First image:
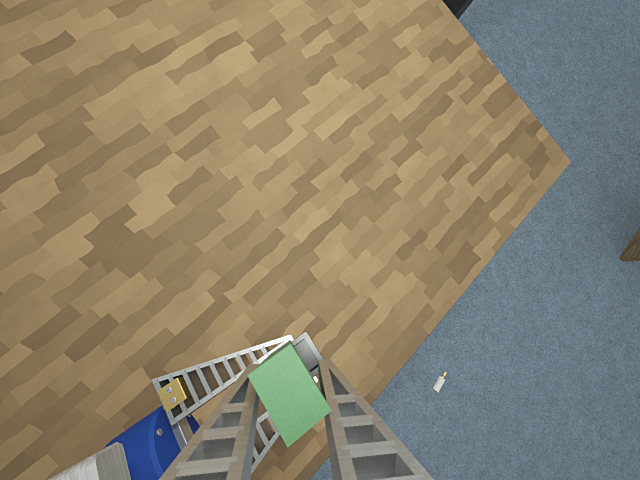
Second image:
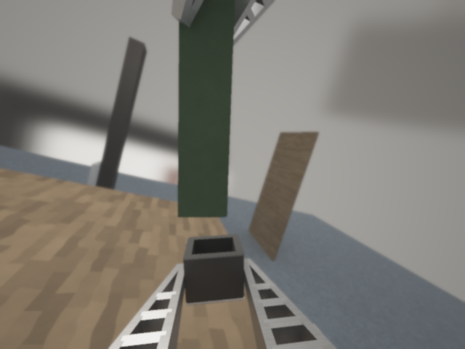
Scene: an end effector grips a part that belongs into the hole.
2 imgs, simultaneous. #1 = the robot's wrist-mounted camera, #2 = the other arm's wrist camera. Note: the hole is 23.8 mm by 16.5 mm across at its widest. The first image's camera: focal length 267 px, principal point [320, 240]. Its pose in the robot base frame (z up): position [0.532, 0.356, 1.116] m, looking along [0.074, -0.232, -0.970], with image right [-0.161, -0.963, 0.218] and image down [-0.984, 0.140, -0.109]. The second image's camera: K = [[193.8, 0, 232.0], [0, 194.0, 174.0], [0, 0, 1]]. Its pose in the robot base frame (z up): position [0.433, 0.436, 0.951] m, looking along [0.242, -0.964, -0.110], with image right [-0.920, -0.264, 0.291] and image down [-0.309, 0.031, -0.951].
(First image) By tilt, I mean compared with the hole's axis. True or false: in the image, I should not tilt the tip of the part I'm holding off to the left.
True

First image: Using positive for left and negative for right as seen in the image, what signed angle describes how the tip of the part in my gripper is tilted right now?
3.7°

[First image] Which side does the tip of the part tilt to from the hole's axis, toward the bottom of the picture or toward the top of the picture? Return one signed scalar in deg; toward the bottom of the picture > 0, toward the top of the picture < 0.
-1.4

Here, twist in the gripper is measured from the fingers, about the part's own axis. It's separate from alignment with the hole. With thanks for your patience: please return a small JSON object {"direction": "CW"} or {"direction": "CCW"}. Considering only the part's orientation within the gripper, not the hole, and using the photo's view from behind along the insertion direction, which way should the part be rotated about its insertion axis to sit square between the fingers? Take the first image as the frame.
{"direction": "CW"}

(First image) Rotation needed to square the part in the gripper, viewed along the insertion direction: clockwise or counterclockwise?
Clockwise

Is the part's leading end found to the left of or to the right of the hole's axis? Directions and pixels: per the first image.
left

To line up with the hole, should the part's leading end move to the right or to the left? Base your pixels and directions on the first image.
right
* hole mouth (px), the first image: [304, 357]
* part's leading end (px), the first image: [289, 360]
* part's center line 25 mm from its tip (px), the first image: [289, 363]
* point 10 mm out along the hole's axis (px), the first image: [303, 358]
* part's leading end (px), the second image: [203, 212]
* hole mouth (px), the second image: [213, 245]
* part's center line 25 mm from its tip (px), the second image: [204, 163]
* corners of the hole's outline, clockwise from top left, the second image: [194, 239], [232, 237], [235, 251], [191, 254]
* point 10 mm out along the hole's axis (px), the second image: [213, 228]
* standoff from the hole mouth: 23.4 mm
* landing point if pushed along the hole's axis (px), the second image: [204, 254]
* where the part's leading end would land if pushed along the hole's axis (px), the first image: [291, 358]

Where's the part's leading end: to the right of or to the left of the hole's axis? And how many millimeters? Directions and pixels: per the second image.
5.1 mm left

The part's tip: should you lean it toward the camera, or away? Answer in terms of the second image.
away

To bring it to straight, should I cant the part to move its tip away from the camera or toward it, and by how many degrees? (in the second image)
Tip away from the camera, 2.2°
